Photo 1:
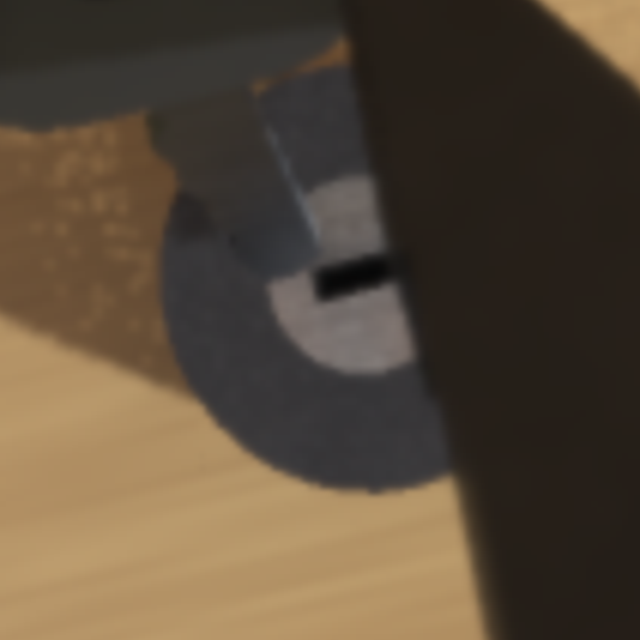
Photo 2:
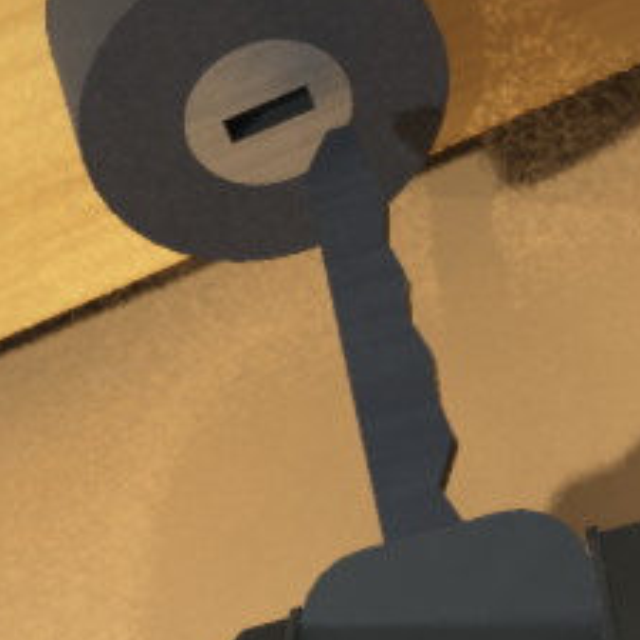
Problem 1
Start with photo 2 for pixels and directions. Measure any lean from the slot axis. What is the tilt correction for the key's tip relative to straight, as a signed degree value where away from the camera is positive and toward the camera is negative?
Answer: +15.4°
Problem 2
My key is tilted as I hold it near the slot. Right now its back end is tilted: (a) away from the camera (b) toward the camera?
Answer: a
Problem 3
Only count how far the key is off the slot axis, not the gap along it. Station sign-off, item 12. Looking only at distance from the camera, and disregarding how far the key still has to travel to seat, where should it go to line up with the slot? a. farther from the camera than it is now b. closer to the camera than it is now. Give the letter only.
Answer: b
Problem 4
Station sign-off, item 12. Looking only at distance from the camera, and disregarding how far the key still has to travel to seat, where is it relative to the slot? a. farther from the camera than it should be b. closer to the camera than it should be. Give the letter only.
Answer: a
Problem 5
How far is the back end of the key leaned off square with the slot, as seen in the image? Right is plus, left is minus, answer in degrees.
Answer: -9.2°
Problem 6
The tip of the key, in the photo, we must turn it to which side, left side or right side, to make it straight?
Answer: left
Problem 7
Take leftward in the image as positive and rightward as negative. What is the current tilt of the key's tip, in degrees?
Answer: -9.2°
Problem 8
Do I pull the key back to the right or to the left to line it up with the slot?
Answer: left
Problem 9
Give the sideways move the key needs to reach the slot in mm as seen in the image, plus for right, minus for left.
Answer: -4.2 mm
